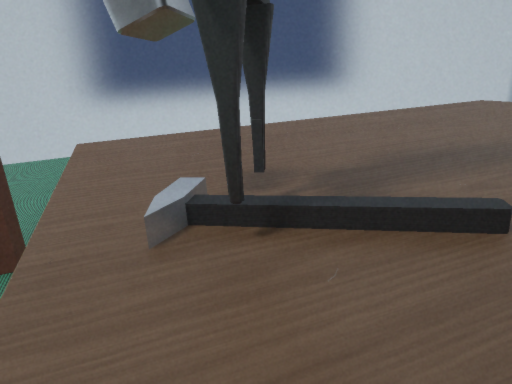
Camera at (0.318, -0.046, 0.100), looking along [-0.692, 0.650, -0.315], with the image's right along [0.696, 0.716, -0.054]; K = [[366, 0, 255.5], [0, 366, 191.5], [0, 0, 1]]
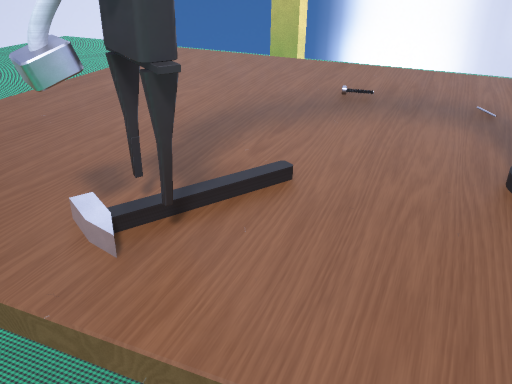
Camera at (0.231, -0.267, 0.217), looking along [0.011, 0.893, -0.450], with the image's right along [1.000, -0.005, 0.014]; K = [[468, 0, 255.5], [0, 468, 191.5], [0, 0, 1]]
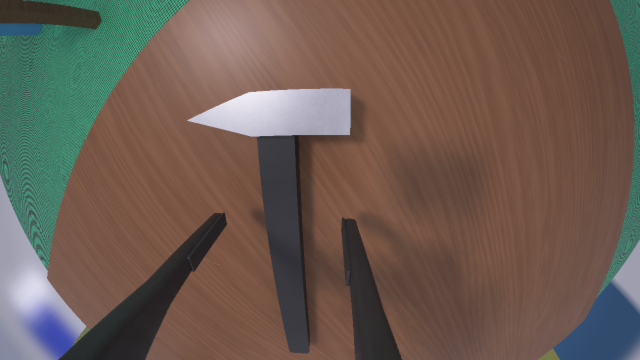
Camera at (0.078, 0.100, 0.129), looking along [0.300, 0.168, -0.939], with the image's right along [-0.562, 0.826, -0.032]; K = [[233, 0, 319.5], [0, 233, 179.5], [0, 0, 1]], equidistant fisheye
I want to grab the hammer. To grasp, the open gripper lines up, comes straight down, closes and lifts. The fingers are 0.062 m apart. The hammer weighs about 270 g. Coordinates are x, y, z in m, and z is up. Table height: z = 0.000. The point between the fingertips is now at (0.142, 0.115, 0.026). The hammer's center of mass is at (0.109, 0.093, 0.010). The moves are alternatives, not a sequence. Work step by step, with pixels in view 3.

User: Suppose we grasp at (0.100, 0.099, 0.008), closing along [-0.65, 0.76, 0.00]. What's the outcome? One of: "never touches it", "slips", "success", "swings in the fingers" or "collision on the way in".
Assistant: Open fingertips: (246, 139) and (360, 125)
Their height above the table: 0.008 m
Way in: clear.
The fingers overlap it by 0.014 m from their tips.
Width at the pads: 0.048 m
Once gripped, the pads press on it about 5° from head-on.
Weight: about 270 g
Center of mass: (282, 141), 0.011 m horizontally from the middle of where it's gripped
The pads can hold that.
Answer: success

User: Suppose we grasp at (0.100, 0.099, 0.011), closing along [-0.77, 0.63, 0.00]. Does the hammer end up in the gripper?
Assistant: Open fingertips: (247, 150) and (360, 116)
Their height above the table: 0.011 m
Way in: clear.
The fingers overlap it by 0.011 m from their tips.
Width at the pads: 0.049 m
Once gripped, the pads press on it about 15° from head-on.
Weight: about 270 g
Center of mass: (282, 141), 0.014 m horizontally from the middle of where it's gripped
The pads can hold that.
Answer: Yes.

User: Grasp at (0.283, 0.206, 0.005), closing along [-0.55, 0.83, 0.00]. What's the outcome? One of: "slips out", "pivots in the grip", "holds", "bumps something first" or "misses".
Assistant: Open fingertips: (267, 344) and (327, 348)
Their height above the table: 0.005 m
Way in: clear.
Between the pads: nothing. They close 0.005 m to the side of it.
Answer: misses

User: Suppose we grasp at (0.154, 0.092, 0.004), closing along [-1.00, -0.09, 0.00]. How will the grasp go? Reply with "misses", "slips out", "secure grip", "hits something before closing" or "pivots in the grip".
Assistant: Open fingertips: (230, 233) and (265, 155)
Their height above the table: 0.004 m
Way in: a finger hits the hammer at (258, 158).
Answer: hits something before closing

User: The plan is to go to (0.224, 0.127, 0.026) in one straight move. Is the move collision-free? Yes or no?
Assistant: Path of the gripper's tip: (281, 221) to (241, 306)
Height above the table: 0.026 m to 0.026 m
Nothing is in the way.
Answer: Yes

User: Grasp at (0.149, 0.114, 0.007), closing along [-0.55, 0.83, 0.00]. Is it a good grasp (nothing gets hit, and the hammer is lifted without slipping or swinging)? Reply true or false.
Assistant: Open fingertips: (232, 210) and (331, 214)
Their height above the table: 0.007 m
Way in: clear.
The fingers overlap it by 0.009 m from their tips.
Width at the pads: 0.018 m
Once gripped, the pads press on it head-on.
Weight: about 270 g
Center of mass: (282, 141), 0.044 m horizontally from the middle of where it's gripped
The pads can hold that.
Answer: true
